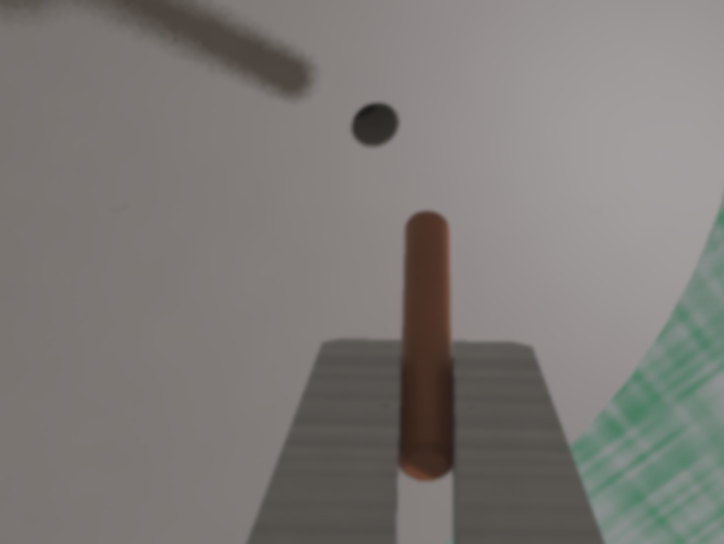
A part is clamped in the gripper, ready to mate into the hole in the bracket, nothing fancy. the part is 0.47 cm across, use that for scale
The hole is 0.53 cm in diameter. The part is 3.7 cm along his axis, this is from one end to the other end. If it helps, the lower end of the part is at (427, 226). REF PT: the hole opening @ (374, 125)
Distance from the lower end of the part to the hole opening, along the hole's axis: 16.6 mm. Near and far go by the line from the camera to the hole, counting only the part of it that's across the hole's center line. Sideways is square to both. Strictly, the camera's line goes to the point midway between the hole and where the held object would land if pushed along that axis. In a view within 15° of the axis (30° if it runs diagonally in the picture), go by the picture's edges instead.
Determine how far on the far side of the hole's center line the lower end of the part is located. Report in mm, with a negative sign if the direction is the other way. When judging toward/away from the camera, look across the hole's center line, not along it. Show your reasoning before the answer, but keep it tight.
Tip at (427, 226), hole at (374, 125)
Gap along the axis ≈ 16.6 mm
Pushed straight in, it lands at (383, 151)
Its miss has a component of 27.1 px farther from the camera
Scale that way ≈ 7.56 px/mm
Offset = 27.1 / 7.56 = 3.6 mm
So: 3.6
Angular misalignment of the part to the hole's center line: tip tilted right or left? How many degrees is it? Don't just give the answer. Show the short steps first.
Tip at (427, 226)
30 mm back along its center line: (426, 412)
If it were straight, that would be at (526, 401)
The difference has a component of 92.5 px left
At about 11.27 px/mm, that's 92.5 / 11.27 = 8.2 mm
Its rear end leans asin(8.2 / 30) = 16° that way, so its tip points right
So: 16 degrees right
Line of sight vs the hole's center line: 32 degrees
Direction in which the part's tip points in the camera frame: [0.01, -0.63, 0.78]
